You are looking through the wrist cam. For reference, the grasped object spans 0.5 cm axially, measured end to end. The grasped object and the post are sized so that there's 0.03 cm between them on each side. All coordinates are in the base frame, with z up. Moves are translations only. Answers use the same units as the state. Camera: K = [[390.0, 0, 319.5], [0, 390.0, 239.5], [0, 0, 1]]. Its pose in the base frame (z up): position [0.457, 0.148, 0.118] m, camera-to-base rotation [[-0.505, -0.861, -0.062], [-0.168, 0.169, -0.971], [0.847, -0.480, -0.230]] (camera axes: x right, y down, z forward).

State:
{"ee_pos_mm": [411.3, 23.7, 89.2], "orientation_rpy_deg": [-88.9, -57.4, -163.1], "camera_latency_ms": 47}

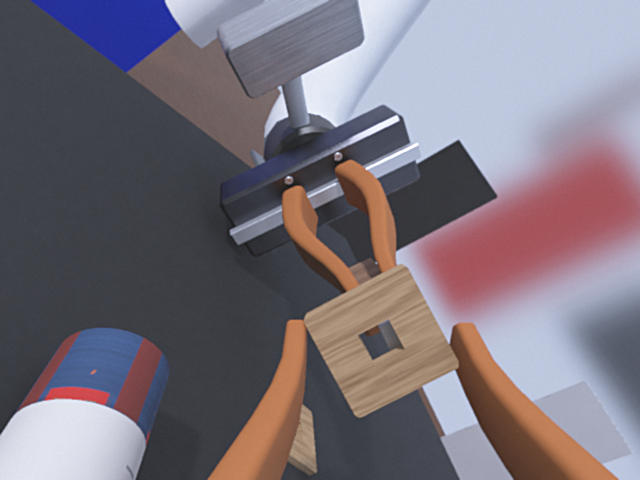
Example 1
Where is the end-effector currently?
[411.3, 23.7, 89.2]
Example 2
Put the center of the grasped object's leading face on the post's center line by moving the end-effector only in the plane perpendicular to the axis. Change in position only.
[-2.9, -1.2, 6.3]
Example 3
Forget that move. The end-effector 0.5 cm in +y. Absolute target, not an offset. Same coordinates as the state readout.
[411.3, 28.7, 89.2]
